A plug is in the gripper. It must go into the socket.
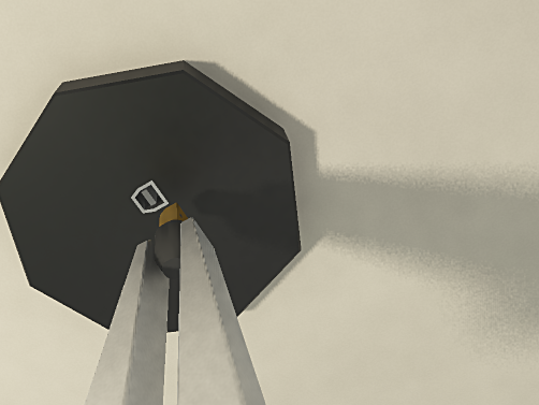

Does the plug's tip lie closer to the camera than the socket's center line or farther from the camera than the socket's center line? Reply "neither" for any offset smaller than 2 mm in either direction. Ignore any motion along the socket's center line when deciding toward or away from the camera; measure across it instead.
neither

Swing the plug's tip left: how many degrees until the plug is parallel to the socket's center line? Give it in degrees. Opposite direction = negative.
-2

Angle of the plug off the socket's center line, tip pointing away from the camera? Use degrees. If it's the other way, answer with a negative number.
2

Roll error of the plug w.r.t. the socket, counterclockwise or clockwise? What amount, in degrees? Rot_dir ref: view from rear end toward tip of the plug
Clockwise, 1°

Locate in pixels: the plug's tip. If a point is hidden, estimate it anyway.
[173, 216]

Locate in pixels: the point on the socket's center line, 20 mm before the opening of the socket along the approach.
[144, 228]

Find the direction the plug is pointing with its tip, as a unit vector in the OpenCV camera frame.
[0.02, -0.37, 0.93]

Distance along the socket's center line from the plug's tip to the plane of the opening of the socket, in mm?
12.4 mm

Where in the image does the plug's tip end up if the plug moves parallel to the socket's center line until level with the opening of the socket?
[174, 198]

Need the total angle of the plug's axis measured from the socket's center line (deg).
2°
